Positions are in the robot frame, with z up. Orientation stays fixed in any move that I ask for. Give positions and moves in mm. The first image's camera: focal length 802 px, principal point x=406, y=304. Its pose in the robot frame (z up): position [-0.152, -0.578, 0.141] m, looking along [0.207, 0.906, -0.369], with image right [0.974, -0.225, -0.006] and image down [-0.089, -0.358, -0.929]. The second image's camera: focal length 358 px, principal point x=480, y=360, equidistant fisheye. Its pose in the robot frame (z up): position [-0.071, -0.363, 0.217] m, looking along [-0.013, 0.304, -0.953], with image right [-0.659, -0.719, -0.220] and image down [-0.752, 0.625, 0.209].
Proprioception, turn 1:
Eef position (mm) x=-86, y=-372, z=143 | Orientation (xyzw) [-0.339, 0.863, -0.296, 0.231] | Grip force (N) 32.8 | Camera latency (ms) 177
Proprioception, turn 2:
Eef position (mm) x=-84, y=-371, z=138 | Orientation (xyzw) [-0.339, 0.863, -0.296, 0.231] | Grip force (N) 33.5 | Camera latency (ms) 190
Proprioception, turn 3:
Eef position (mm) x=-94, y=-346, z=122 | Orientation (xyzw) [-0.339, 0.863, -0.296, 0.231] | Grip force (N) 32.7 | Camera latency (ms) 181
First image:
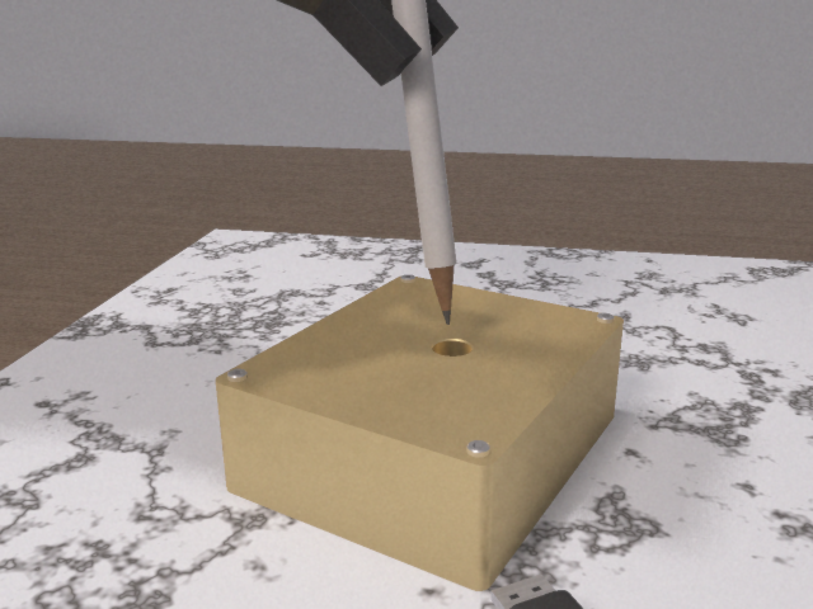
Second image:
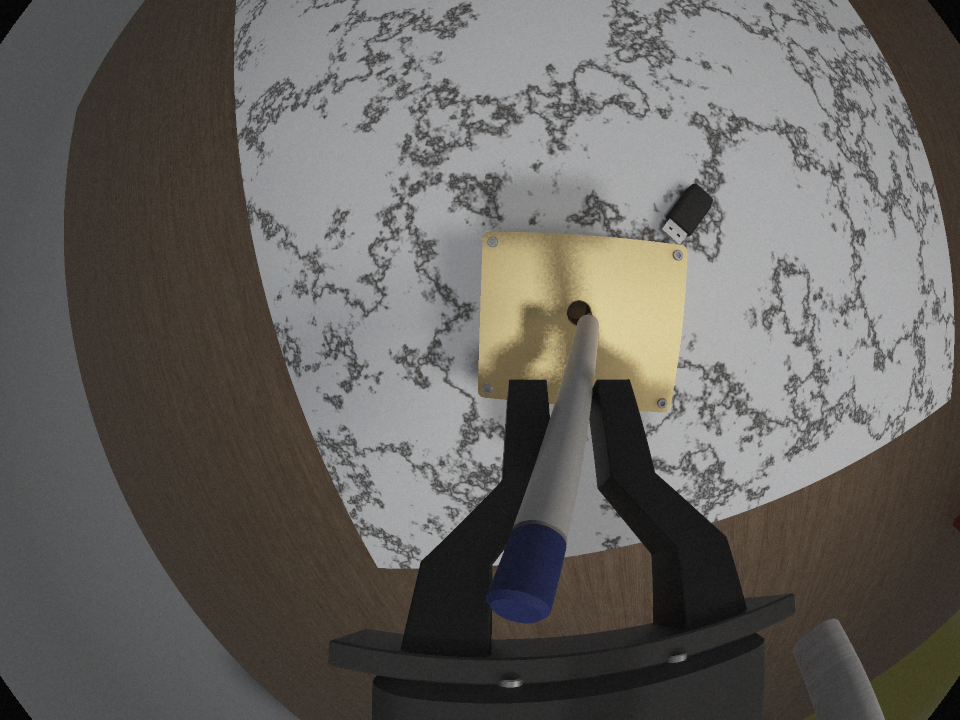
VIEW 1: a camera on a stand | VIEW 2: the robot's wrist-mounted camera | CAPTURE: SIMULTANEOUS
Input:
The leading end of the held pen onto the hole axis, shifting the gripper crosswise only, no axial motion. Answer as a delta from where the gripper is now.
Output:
x=3, y=4, z=0
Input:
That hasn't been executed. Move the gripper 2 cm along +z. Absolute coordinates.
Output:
x=-94, y=-346, z=142
